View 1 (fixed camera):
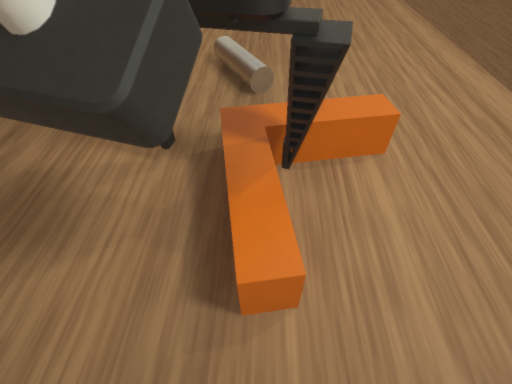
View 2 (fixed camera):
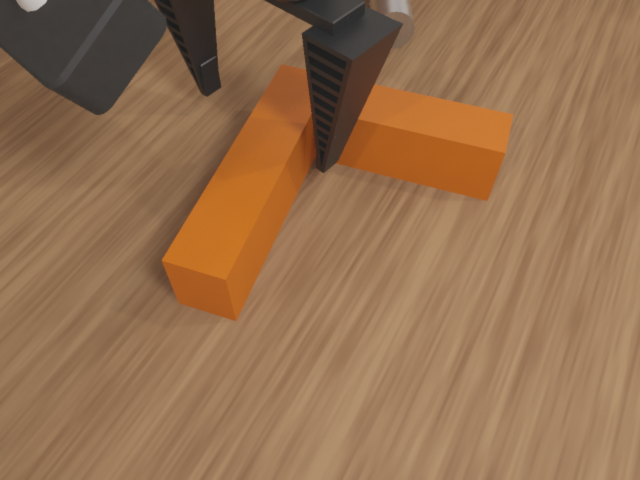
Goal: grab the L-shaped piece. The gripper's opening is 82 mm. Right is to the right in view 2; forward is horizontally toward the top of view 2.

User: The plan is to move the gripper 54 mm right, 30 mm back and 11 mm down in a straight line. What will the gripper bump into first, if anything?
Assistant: The L-shaped piece
